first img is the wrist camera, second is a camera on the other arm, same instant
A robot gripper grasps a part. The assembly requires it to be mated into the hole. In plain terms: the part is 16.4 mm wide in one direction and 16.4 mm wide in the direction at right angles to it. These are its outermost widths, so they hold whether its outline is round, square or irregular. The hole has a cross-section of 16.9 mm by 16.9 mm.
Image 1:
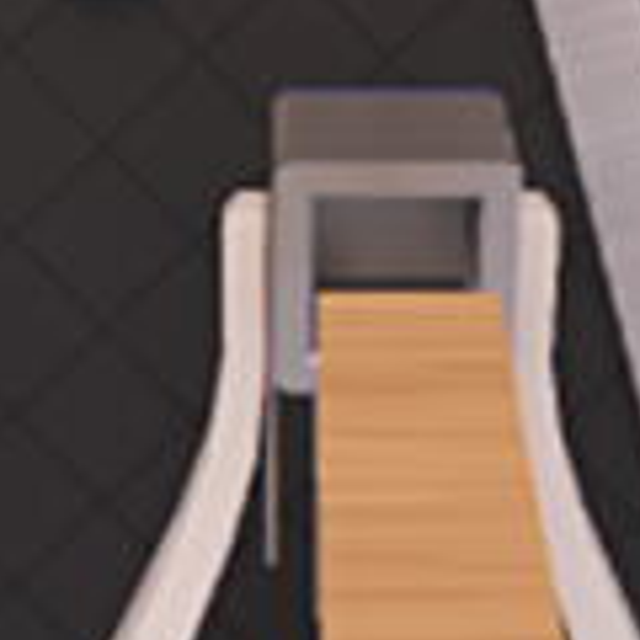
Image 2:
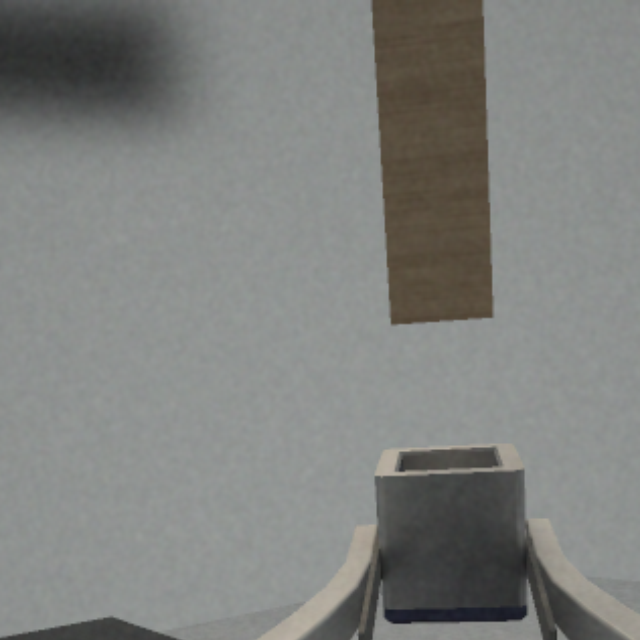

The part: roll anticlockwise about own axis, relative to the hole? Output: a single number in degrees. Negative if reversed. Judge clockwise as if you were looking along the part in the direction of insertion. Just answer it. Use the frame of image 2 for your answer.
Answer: 0

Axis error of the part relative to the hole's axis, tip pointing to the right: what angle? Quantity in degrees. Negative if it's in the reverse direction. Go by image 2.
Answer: 0

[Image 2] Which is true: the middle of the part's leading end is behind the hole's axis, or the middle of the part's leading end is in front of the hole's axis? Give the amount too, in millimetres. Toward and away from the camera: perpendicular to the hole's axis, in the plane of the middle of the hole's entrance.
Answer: behind, 0.1 mm
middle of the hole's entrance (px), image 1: (395,280)
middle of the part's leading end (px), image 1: (405,375)
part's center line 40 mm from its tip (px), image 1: (425,582)
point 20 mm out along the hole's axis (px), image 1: (403,359)
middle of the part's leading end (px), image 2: (441,319)
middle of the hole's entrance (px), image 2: (448,458)
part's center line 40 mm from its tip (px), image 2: (429,65)
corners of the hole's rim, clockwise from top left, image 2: (402,452), (493,447), (499,466), (397,471)
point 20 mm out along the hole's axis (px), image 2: (442,344)
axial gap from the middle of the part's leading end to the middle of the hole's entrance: 24.3 mm
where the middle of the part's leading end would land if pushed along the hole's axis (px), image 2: (447,458)
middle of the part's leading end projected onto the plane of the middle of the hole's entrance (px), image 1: (395,279)
